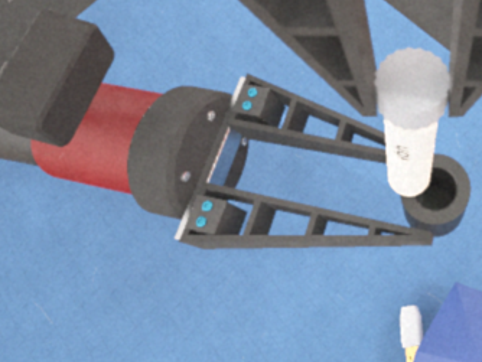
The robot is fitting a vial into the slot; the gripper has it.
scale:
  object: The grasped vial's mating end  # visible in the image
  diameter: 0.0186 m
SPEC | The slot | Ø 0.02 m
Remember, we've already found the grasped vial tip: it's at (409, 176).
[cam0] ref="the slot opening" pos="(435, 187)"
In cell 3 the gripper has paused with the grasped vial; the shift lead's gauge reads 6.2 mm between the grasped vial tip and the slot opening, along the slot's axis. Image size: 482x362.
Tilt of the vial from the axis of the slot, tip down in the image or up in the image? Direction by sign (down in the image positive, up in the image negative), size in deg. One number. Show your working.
Tip at (409, 176)
50 mm back along its center line: (410, 131)
If it were straight, that would be at (405, 142)
The difference has a component of 11.7 px up in the image
At about 2.59 px/mm, that's 11.7 / 2.59 = 4.5 mm
Its rear end leans asin(4.5 / 50) = 5° that way, so its tip points down in the image
Answer: +5
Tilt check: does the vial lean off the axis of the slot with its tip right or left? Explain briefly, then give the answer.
Tip at (409, 176)
50 mm back along its center line: (410, 131)
If it were straight, that would be at (405, 142)
The difference has a component of 5.6 px right
At about 2.72 px/mm, that's 5.6 / 2.72 = 2.1 mm
Its rear end leans asin(2.1 / 50) = 2° that way, so its tip points left
Answer: Left
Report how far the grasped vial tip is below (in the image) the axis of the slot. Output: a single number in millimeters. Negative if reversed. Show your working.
Tip at (409, 176), slot at (435, 187)
Gap along the axis ≈ 6.2 mm
Pushed straight in, it lands at (409, 180)
Its miss has a component of 7.8 px up in the image
Scale that way ≈ 2.13 px/mm
Offset = 7.8 / 2.13 = 3.7 mm
Answer: -3.7
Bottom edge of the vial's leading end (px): (408, 194)
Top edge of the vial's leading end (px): (409, 159)
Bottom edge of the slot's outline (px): (435, 209)
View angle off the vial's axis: 19°
